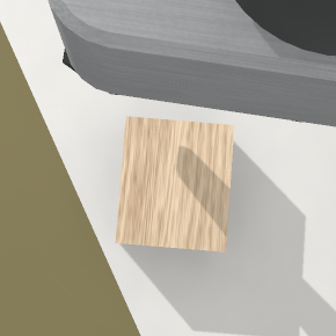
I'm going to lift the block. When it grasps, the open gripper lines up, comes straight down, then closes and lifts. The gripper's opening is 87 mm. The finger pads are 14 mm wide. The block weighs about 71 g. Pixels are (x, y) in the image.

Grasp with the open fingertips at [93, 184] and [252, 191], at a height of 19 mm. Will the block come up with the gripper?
Yes.
